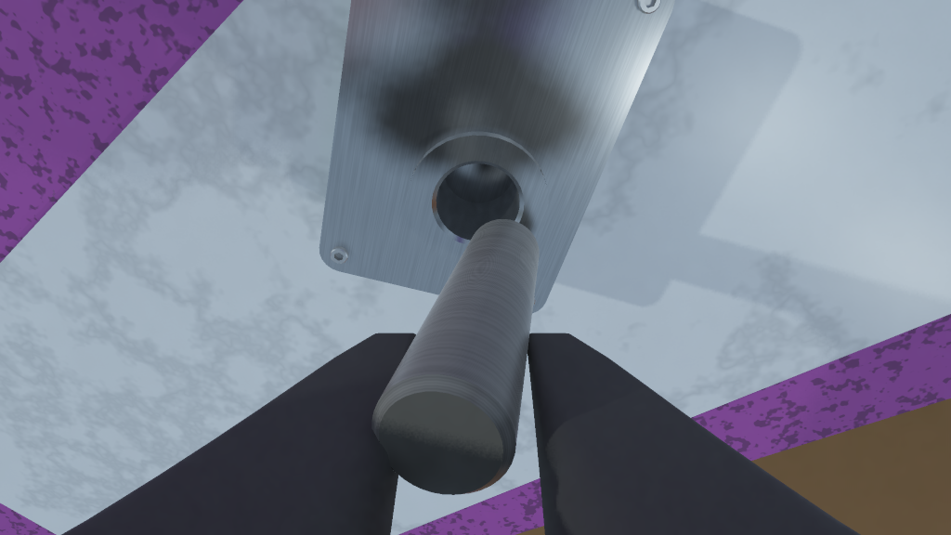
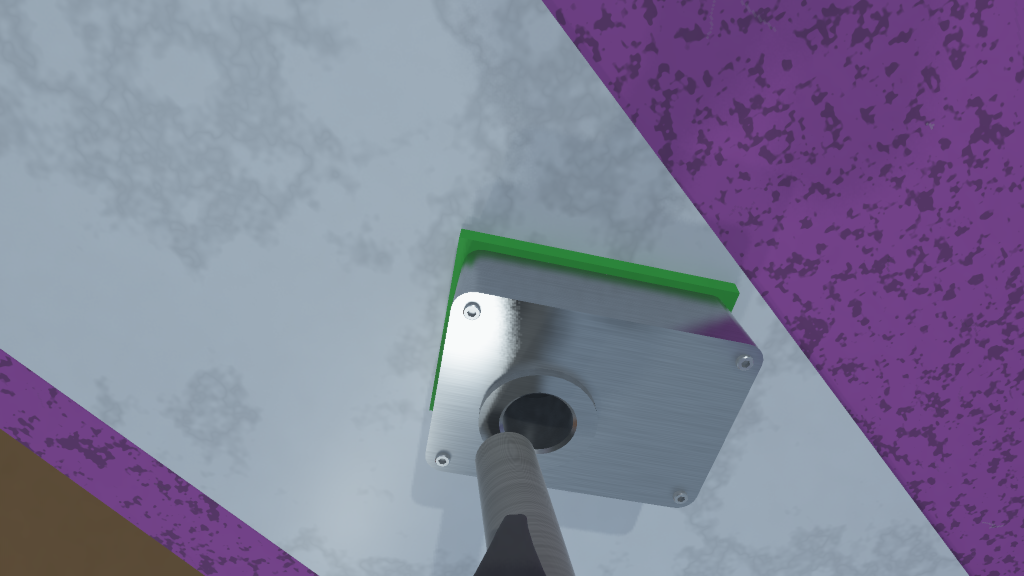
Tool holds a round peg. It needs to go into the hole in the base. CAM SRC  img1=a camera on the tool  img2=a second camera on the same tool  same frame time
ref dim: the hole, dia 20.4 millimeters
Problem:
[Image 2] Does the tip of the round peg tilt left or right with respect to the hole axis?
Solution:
Left
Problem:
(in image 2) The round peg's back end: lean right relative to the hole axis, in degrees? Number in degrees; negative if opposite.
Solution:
9
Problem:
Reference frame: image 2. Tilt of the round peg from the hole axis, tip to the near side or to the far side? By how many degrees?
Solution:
9° to the far side
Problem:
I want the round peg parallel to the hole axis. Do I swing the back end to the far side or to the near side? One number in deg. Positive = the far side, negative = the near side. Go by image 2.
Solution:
9
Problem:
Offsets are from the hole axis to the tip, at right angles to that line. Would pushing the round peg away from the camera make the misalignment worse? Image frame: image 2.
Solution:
Yes
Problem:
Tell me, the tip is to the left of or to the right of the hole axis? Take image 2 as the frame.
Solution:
Left
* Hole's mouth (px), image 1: x=477, y=205
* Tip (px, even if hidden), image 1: x=504, y=251
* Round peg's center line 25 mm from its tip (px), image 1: x=490, y=292
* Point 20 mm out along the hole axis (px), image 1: x=476, y=244
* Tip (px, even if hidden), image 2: x=504, y=456
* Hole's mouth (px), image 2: x=538, y=424
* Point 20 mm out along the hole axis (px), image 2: x=540, y=477
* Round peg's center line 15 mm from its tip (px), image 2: x=512, y=490
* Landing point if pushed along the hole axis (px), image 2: x=505, y=443
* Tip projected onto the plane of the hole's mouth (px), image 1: x=503, y=241
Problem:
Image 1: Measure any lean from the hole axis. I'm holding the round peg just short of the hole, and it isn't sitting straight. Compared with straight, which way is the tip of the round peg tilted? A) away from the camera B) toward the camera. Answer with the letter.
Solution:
A
